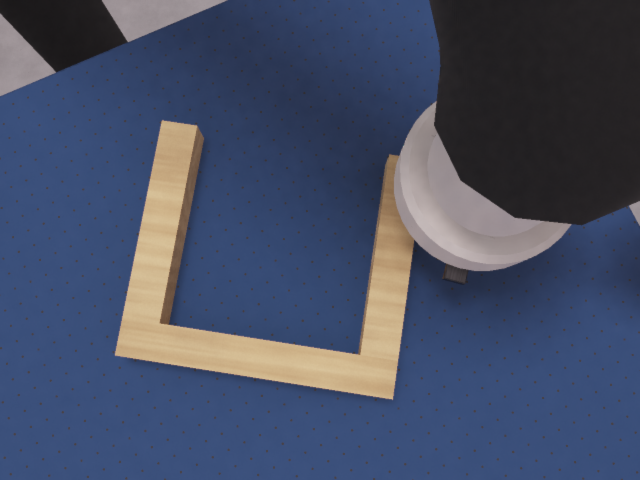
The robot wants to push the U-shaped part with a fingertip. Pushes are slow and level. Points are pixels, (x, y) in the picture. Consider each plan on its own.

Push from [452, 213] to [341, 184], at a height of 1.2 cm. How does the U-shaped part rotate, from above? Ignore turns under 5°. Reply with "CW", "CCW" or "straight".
CCW

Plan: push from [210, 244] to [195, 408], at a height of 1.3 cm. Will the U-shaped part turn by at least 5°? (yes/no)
yes

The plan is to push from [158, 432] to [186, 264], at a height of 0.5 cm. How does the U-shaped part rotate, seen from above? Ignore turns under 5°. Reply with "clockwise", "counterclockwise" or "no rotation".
clockwise

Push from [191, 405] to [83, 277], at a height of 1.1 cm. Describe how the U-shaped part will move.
It slides, and turns clockwise by about 20° (seen from above).

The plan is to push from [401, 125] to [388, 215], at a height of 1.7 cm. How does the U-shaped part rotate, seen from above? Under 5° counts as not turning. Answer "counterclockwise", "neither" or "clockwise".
clockwise

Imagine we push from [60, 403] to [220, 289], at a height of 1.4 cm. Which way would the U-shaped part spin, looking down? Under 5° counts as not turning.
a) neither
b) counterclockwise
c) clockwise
c

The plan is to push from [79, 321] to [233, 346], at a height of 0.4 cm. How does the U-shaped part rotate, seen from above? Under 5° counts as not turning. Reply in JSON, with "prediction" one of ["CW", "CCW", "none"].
{"prediction": "CCW"}

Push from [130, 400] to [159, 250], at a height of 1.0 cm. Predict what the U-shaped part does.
It slides, and turns clockwise by about 30° (seen from above).
